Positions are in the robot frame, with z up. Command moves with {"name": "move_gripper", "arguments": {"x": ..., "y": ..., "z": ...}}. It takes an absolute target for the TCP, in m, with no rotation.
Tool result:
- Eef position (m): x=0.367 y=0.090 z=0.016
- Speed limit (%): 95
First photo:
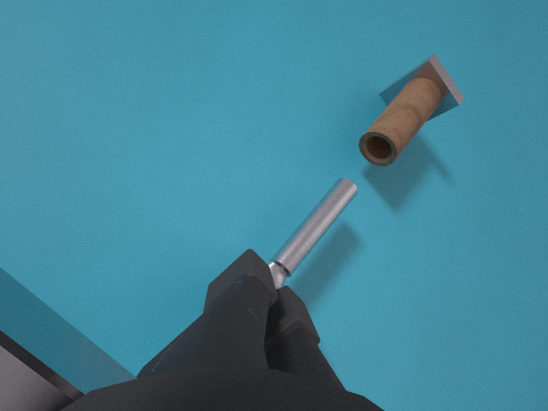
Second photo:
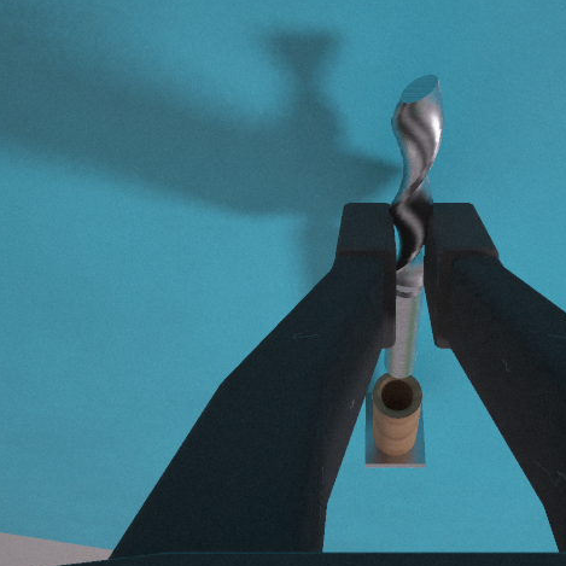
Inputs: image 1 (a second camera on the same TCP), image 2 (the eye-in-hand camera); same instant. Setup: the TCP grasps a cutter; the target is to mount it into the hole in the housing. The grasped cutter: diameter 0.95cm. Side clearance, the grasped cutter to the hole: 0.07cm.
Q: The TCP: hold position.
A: {"name": "move_gripper", "arguments": {"x": 0.367, "y": 0.090, "z": 0.016}}
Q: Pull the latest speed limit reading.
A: 95%
